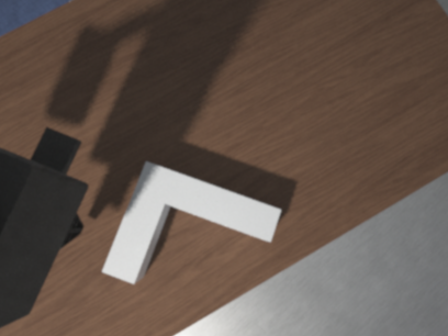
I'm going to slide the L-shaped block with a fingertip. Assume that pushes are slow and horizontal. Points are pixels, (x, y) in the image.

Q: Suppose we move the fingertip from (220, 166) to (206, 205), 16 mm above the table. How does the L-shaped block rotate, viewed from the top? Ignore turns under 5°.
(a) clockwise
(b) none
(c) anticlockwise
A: a
